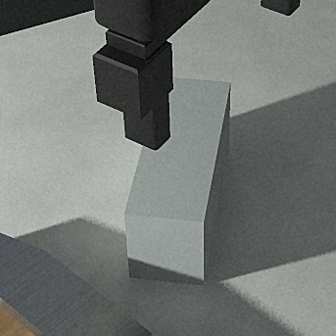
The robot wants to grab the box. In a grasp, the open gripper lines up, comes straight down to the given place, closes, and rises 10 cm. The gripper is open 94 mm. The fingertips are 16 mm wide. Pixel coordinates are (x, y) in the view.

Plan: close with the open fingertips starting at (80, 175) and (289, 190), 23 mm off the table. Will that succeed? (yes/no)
yes
